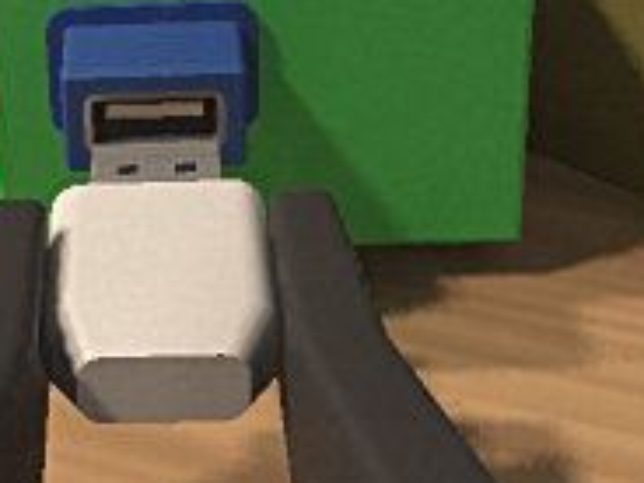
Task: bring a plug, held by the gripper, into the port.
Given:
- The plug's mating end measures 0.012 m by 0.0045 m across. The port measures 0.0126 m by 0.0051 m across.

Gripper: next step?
It's lined up and straight, so slide it straight in.
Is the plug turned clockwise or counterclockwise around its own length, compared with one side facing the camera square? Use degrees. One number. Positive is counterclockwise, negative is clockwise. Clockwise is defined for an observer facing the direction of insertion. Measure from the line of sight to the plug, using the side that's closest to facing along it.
0
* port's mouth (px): (154, 122)
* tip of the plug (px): (156, 163)
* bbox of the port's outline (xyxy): [90, 96, 218, 147]
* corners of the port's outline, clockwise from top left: (90, 100), (217, 96), (218, 142), (92, 147)
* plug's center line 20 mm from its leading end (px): (159, 266)
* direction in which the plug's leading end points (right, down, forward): [0.05, -0.44, 0.90]
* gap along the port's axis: 10 mm
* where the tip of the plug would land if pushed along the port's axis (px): (154, 120)
